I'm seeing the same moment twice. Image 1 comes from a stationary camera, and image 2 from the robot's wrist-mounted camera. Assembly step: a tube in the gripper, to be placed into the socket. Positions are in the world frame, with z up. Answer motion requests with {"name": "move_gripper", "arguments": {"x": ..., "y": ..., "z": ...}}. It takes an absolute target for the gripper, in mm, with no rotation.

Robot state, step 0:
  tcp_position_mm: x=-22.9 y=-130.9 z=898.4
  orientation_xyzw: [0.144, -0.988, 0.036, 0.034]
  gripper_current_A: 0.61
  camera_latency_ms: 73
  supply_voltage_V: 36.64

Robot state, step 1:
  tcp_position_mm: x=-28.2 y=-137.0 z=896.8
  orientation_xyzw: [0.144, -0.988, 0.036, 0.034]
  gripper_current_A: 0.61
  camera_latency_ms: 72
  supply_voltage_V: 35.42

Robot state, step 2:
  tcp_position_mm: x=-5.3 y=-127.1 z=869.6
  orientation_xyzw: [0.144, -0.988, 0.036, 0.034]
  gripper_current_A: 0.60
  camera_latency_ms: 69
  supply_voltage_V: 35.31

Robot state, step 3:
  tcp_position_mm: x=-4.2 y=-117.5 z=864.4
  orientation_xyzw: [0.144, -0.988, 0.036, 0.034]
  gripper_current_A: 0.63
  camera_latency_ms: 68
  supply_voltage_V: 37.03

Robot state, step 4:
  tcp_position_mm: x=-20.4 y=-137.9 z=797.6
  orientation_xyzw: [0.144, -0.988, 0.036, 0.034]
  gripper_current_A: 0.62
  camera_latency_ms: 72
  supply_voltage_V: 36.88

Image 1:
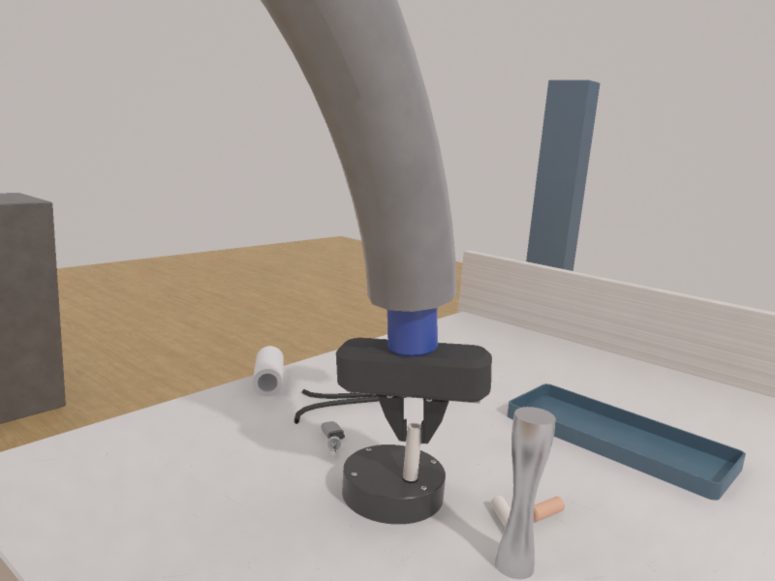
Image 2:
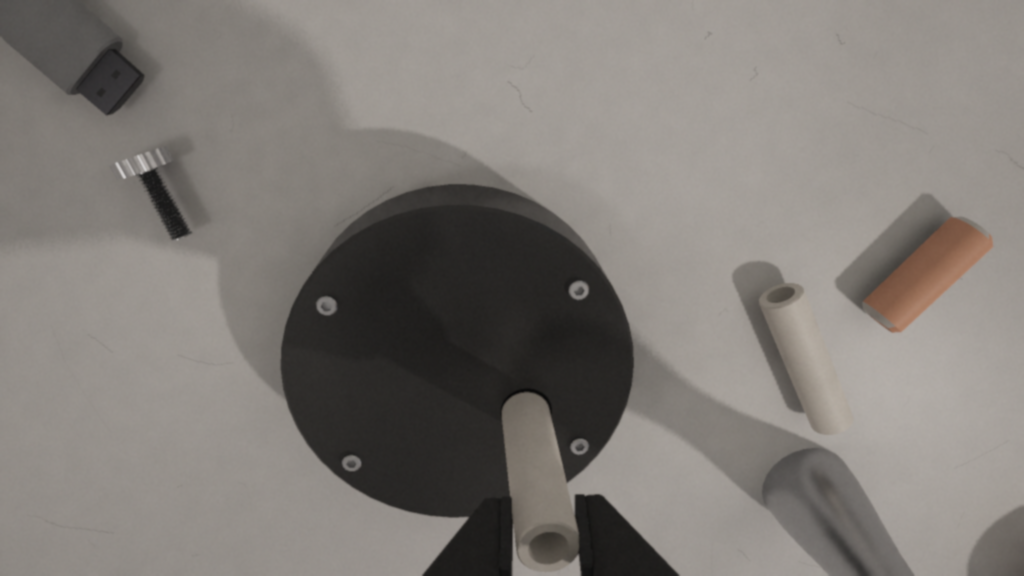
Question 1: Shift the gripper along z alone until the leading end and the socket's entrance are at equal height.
{"name": "move_gripper", "arguments": {"x": -20.4, "y": -137.9, "z": 796.1}}
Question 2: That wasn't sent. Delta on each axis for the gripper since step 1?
x=7.8 y=-0.9 z=-99.2
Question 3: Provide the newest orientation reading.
[0.144, -0.988, 0.036, 0.034]
